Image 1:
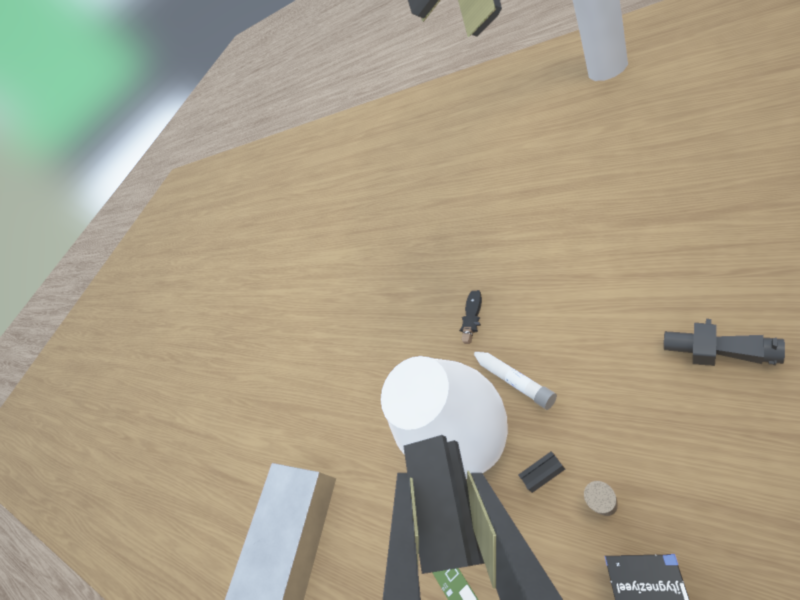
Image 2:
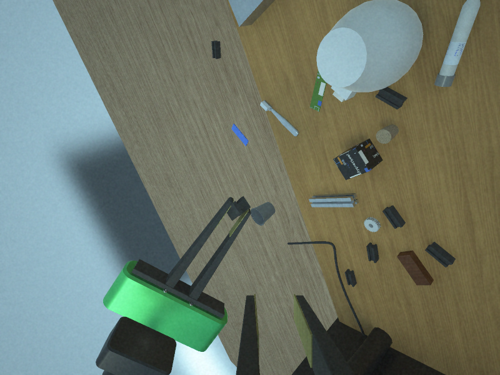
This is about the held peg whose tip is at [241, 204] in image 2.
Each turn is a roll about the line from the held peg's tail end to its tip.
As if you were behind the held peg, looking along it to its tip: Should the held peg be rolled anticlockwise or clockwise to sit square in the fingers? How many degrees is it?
clockwise, 29°
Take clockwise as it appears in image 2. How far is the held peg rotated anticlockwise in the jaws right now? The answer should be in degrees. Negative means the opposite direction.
-29
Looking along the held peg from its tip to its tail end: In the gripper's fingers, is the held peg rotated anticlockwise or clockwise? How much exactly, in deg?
clockwise, 29°
